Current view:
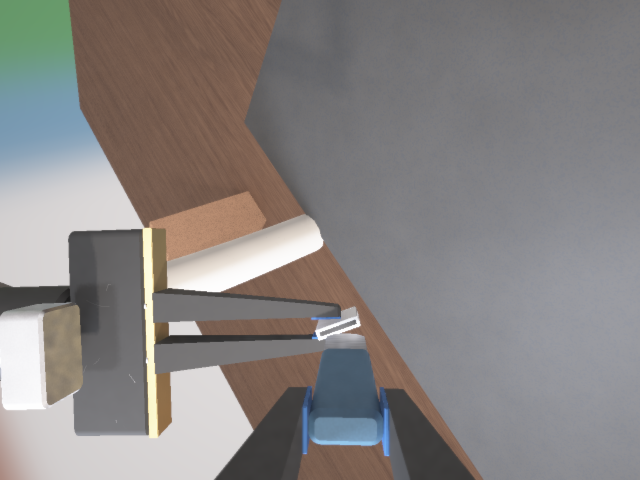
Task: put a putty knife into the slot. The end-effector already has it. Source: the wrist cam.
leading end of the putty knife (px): x=345, y=334
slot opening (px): x=337, y=328
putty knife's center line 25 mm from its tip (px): x=345, y=344
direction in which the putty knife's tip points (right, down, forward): [0.05, 0.01, 1.00]
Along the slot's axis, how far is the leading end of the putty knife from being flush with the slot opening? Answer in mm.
Unclear from nearly end-on: roughly 0 to 11 mm. A side view would help.
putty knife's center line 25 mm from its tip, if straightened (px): x=345, y=344
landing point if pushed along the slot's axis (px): x=345, y=332
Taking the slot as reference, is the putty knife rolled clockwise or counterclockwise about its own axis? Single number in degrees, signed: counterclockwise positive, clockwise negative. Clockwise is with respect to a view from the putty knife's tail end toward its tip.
-20
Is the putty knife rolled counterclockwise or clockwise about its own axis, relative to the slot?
clockwise
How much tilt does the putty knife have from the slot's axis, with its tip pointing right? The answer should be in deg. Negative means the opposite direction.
0
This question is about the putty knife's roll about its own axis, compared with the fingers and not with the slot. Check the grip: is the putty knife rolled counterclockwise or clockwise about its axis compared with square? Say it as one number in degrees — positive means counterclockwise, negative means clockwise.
0
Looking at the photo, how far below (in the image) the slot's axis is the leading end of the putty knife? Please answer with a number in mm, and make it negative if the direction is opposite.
2.3
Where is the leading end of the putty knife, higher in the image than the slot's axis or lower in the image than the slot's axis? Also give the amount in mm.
2.3 mm lower
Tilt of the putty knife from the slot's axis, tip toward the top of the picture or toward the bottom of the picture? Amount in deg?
1° down
